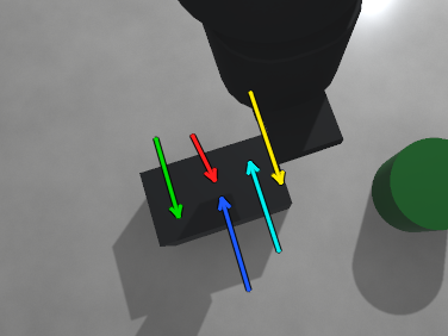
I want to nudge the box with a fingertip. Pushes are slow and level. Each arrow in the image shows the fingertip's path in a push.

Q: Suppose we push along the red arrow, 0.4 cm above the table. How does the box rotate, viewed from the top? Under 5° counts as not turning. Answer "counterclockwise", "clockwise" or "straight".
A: straight

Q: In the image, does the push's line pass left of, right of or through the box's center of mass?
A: Through it
